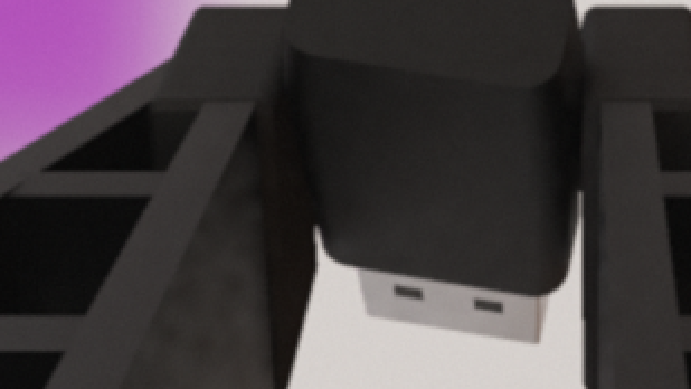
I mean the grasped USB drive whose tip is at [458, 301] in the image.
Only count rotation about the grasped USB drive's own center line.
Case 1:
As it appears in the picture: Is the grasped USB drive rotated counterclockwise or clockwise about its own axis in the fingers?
Clockwise
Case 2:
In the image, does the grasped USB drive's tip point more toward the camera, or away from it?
Away
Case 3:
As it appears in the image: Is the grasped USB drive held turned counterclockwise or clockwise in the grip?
Clockwise
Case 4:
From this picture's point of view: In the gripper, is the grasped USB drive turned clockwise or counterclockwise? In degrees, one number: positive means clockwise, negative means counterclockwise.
10
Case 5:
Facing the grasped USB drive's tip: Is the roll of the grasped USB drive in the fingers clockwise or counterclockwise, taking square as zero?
Counterclockwise
